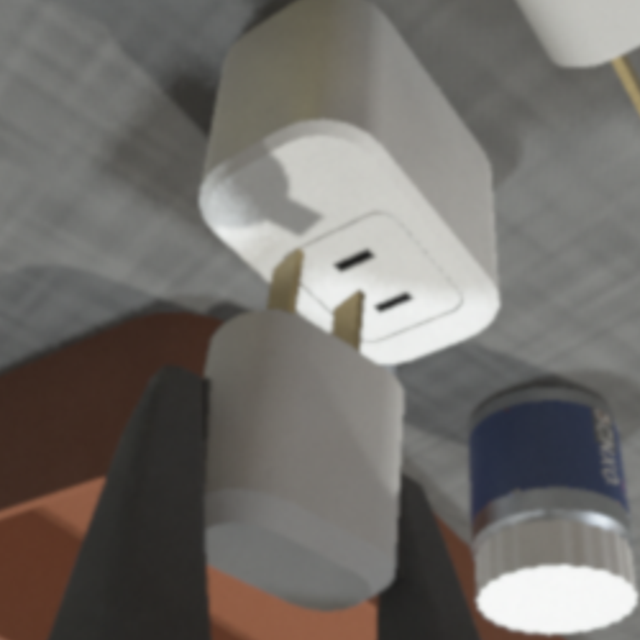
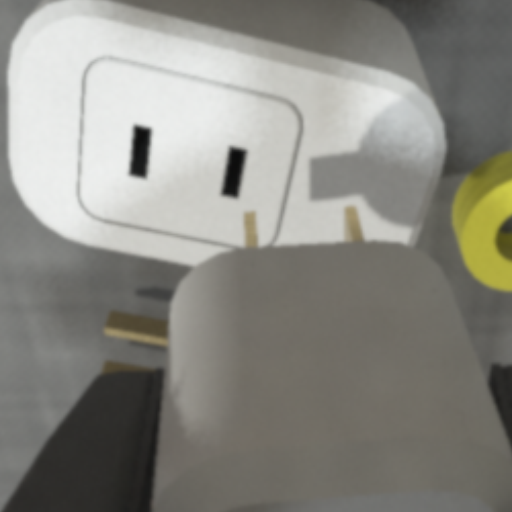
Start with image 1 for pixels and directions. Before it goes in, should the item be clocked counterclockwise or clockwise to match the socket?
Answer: clockwise

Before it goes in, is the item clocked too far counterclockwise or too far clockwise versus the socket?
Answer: counterclockwise

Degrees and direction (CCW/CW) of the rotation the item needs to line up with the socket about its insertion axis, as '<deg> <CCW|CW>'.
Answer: 15 CW

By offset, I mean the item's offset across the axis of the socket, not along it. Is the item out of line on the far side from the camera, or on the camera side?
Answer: On the camera side, 12.8 mm.

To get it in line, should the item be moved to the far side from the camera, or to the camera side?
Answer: To the far side from the camera, 12.8 mm.

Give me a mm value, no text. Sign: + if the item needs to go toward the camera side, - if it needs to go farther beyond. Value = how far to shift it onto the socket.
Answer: -12.8

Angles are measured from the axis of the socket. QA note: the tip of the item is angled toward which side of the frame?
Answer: Right

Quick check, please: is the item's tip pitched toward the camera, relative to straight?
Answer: No

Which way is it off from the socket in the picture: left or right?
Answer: Left
